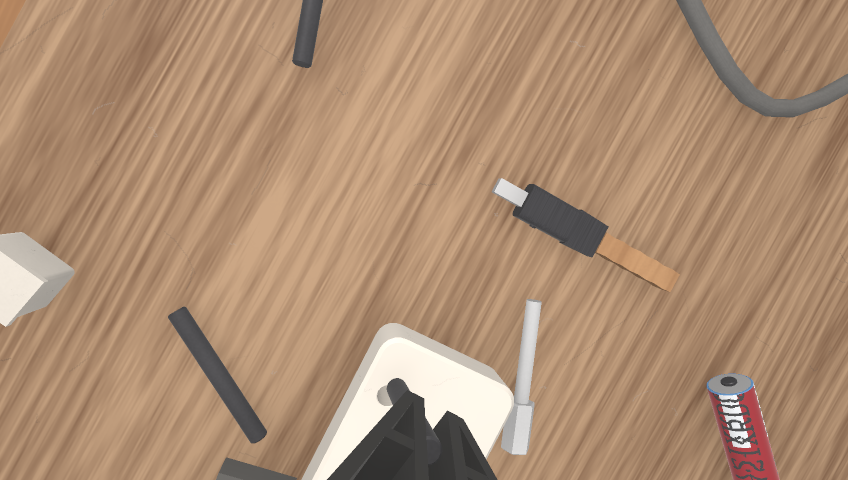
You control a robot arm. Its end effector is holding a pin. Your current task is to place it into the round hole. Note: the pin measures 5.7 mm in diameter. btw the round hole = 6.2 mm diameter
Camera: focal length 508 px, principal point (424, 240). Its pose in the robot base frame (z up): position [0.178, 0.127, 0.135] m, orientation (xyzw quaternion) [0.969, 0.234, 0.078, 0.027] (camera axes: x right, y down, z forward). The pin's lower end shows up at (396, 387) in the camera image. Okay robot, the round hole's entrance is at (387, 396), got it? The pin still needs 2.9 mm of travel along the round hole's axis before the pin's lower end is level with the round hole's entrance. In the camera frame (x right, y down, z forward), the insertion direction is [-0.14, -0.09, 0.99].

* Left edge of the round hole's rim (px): (377, 398)
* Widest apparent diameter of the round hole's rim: 22 px
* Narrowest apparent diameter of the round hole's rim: 20 px
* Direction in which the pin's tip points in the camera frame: [-0.18, 0.02, 0.98]
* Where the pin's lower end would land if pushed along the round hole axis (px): (395, 383)

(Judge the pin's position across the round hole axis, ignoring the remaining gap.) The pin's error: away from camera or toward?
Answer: Toward the camera.

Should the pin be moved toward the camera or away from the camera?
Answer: away from the camera

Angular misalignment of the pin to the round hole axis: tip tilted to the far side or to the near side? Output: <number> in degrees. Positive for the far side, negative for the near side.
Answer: 5.8

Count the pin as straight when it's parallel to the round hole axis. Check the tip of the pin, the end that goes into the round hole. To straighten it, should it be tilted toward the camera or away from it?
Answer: Toward the camera

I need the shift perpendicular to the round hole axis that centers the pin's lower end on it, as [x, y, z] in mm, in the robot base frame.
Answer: [-0.3, -4.2, 0.0]

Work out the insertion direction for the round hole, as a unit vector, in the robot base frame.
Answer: [0.00, 0.00, -1.00]

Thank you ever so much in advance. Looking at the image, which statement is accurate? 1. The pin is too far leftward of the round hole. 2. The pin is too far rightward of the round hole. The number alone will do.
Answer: 2

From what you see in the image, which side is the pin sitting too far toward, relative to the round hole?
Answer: The right

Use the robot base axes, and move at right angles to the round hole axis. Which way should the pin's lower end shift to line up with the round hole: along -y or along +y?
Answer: -y
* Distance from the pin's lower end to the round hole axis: 4.2 mm
